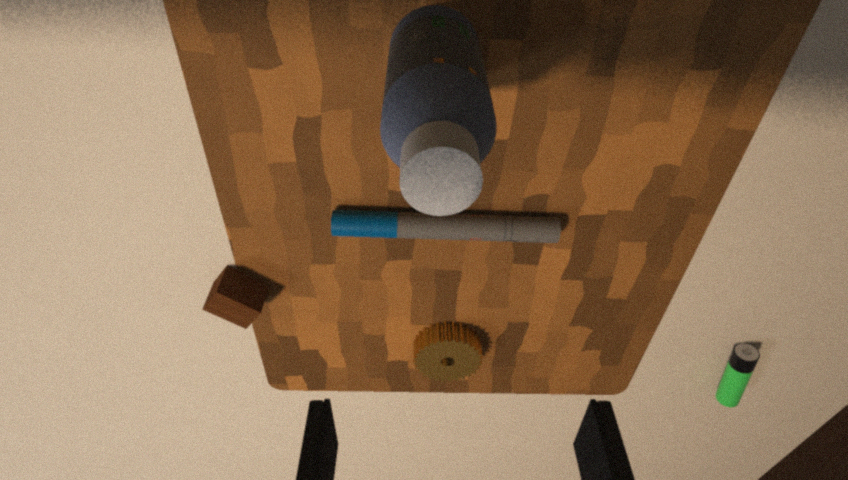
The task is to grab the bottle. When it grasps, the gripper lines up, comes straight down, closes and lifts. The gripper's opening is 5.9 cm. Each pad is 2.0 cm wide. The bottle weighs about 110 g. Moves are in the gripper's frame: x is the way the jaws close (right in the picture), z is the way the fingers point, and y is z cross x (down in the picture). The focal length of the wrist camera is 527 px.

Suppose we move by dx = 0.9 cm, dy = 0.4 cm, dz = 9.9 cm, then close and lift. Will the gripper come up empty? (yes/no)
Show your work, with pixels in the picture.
Open fingertips: [389, 192] and [541, 193]
Their height above the table: 9.5 cm
Way in: clear.
The fingers overlap it by 2.0 cm from their tips.
They only catch its edge, so the first finger pushes it aside.
Answer: yes
